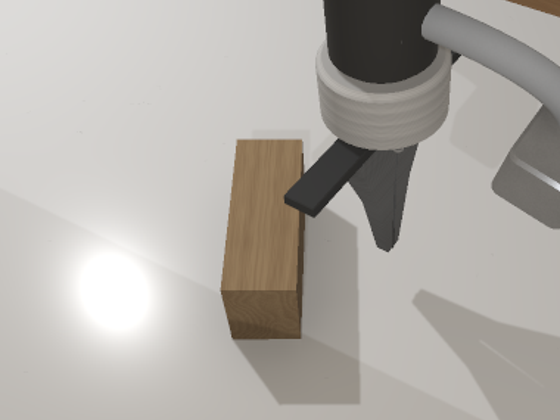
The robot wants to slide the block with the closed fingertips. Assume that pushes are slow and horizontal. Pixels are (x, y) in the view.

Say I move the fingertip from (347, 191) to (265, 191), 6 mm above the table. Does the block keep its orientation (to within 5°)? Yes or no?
No

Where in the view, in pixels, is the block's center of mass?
(268, 236)

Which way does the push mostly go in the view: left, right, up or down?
left
